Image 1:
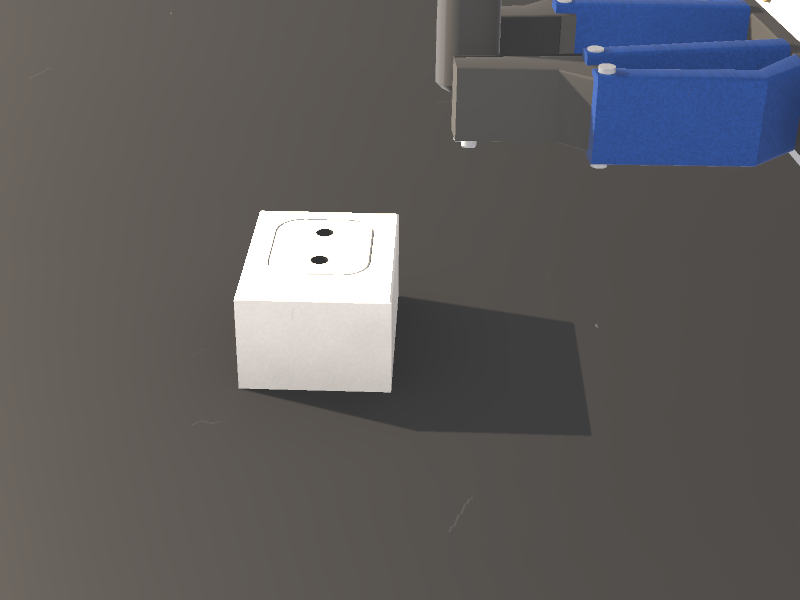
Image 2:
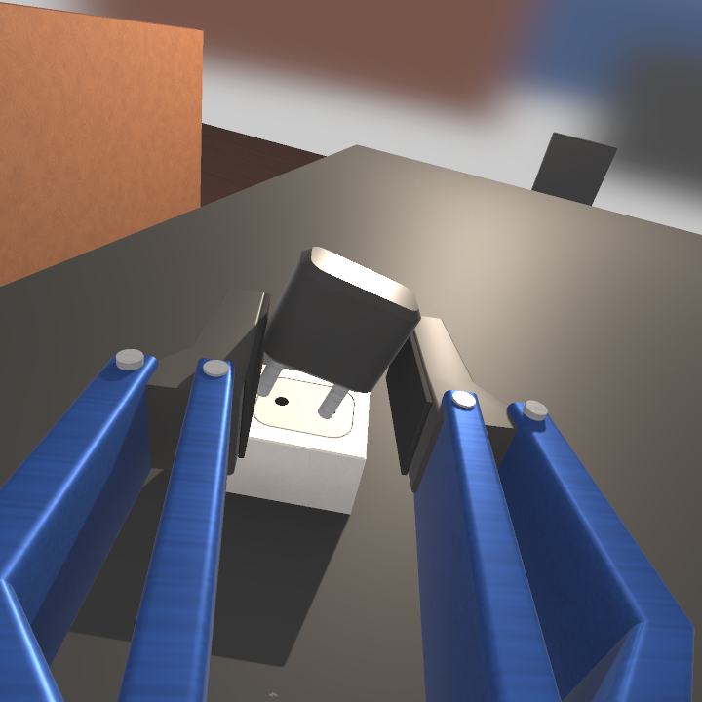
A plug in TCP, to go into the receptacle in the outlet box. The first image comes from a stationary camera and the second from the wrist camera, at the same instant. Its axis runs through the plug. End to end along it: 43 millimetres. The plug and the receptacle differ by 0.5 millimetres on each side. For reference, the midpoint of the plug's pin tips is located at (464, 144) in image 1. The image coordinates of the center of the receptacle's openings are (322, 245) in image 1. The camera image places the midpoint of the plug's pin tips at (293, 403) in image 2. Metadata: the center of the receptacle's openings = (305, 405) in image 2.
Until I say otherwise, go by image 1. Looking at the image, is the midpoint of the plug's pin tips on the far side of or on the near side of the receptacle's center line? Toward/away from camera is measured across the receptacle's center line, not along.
near side

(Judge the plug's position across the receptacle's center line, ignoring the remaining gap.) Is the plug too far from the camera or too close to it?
Too close to the camera, by 3 mm.

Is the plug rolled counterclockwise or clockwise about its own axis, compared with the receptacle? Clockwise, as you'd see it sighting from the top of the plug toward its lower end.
counterclockwise

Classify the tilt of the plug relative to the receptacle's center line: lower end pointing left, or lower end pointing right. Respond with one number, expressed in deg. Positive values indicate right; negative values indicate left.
-0.7

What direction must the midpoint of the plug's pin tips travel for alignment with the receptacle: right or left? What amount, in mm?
left, 42 mm

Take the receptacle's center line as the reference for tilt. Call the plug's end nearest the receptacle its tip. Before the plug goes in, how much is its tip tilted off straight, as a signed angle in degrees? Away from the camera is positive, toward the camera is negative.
-16.6°

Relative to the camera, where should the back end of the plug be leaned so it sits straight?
Toward the camera
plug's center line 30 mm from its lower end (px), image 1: (467, 40)
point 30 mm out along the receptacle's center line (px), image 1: (320, 155)
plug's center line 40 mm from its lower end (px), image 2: (359, 289)
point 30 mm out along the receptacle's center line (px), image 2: (316, 341)
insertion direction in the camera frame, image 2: [-0.18, 0.82, 0.54]
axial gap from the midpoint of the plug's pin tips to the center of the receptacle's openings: 35 mm
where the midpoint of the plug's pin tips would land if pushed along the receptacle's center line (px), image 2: (279, 488)
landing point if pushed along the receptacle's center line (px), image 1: (460, 251)
